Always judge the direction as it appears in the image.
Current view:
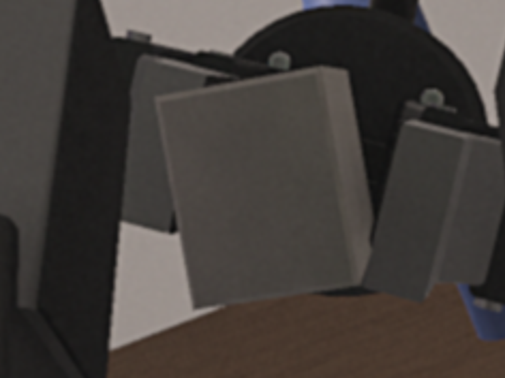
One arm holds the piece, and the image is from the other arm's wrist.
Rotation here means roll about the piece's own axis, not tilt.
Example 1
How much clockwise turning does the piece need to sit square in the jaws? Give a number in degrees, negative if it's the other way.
23.9

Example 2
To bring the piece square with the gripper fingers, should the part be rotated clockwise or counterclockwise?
Clockwise
